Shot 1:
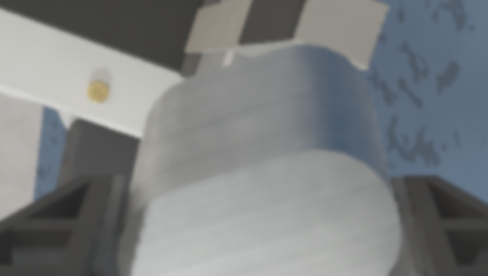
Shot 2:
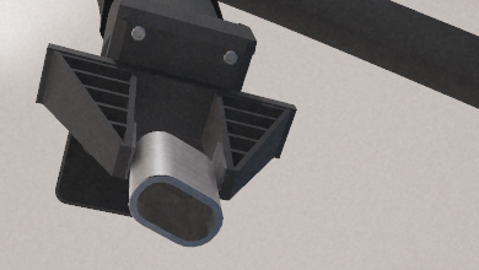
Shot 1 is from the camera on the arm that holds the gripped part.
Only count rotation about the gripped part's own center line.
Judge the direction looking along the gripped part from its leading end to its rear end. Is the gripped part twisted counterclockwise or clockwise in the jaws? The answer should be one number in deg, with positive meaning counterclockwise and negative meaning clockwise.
-19

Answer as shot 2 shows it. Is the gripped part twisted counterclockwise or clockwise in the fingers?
clockwise
